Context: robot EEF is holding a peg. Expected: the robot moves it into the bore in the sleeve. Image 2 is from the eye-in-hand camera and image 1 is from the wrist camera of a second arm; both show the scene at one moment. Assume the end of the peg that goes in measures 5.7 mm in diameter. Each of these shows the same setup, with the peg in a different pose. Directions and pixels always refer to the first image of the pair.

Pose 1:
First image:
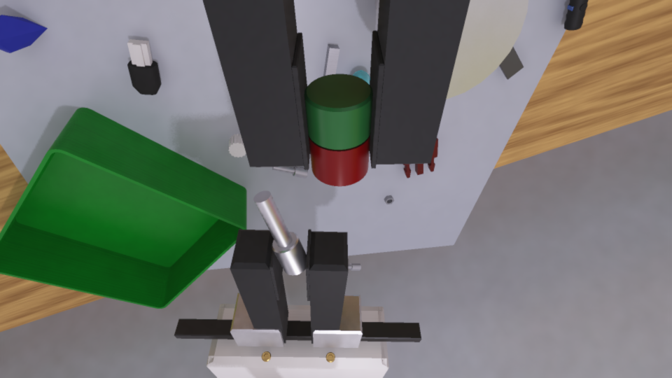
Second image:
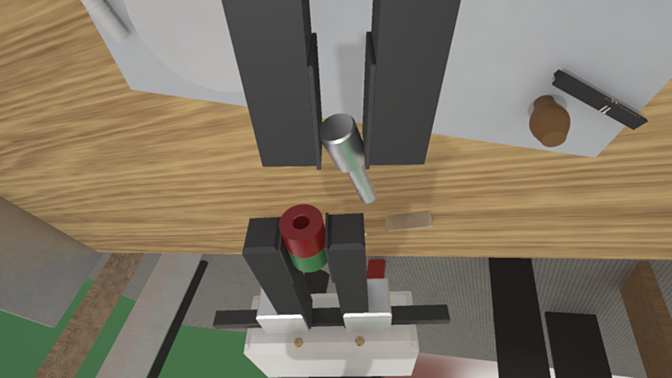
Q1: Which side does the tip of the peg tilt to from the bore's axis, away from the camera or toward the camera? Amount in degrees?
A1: away, 10 degrees
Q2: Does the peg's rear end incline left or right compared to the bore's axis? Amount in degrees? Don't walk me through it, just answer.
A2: right, 11 degrees
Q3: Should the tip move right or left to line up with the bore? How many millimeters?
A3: right, 24 mm
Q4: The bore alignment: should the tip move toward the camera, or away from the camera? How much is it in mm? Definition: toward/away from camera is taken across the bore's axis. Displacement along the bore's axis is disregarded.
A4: toward, 4 mm
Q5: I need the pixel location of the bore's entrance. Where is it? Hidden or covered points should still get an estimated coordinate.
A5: (340, 165)
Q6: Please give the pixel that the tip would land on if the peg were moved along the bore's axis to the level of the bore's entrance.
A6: (254, 167)

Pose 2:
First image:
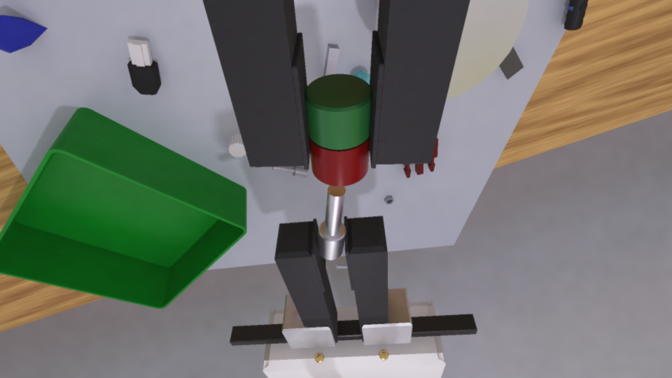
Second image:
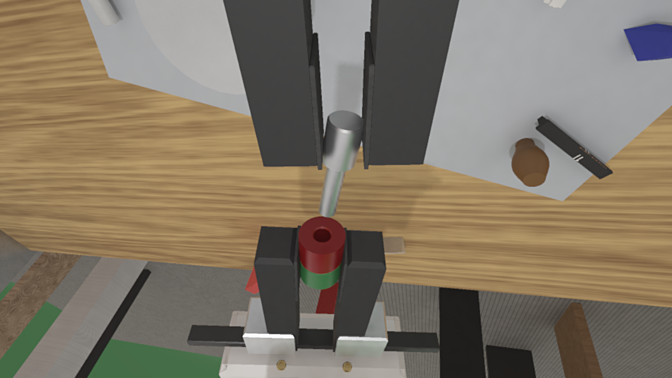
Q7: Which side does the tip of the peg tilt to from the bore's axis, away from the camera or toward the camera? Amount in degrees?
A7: toward, 1 degree
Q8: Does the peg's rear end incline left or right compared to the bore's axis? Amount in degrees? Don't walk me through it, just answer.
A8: left, 5 degrees
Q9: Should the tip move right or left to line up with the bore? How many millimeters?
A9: right, 1 mm
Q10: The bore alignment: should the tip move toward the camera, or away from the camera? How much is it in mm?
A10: toward, 1 mm
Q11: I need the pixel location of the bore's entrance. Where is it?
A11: (340, 165)
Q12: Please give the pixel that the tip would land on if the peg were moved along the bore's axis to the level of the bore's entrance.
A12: (335, 163)
